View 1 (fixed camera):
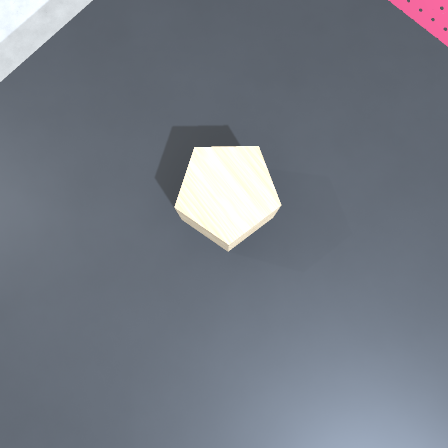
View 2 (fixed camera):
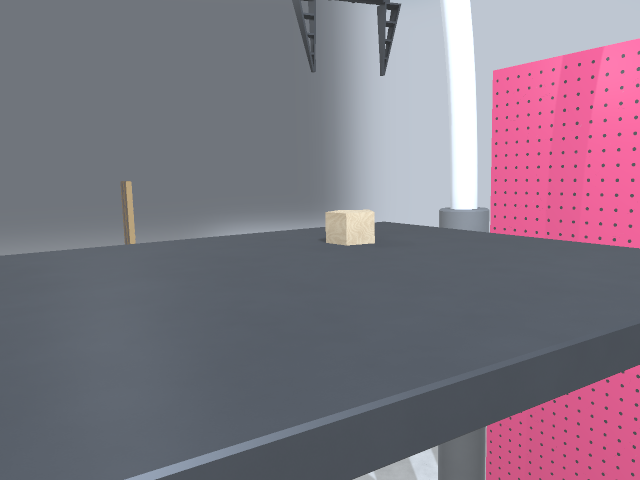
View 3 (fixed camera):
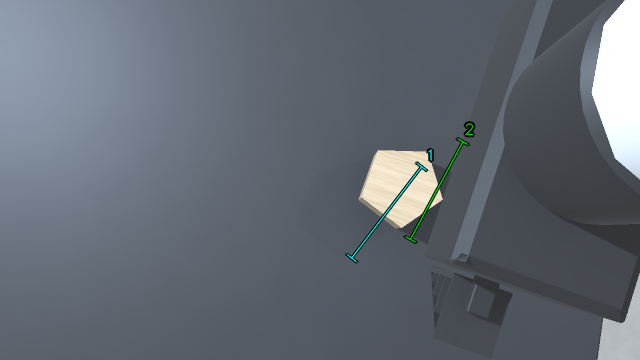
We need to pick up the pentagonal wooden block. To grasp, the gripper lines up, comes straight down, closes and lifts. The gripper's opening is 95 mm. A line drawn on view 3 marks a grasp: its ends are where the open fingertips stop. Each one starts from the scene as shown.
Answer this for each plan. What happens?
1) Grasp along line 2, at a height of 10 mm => A finger catches its edge, and pushes it aside.
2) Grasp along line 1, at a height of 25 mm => A finger hits the pentagonal wooden block on the way in.
